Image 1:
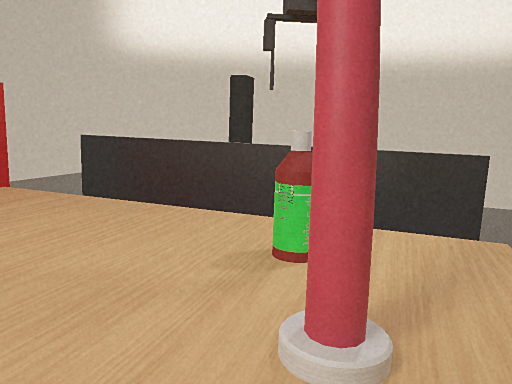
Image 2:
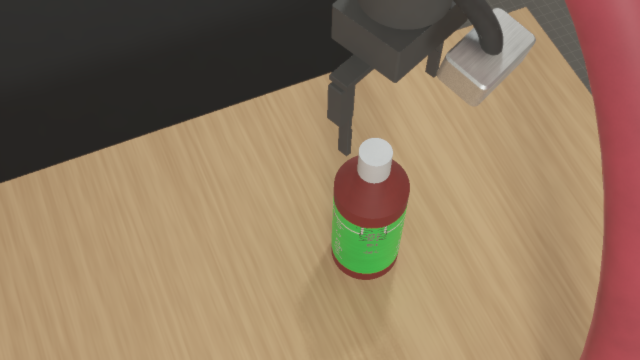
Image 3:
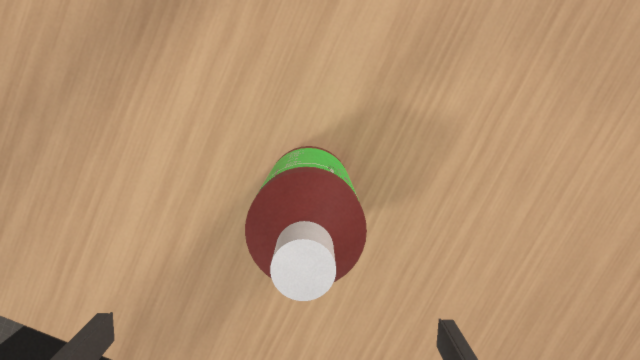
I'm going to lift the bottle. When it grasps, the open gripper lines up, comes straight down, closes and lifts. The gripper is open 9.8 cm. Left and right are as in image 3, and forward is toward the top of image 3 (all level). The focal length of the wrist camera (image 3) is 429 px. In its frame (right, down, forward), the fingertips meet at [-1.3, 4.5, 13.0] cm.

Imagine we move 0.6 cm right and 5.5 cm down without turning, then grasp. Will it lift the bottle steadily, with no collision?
Yes.

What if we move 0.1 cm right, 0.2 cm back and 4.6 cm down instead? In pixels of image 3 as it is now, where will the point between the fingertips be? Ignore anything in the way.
[287, 274]

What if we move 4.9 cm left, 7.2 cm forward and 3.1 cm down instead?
[135, 89]

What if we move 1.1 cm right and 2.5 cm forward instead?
[313, 251]
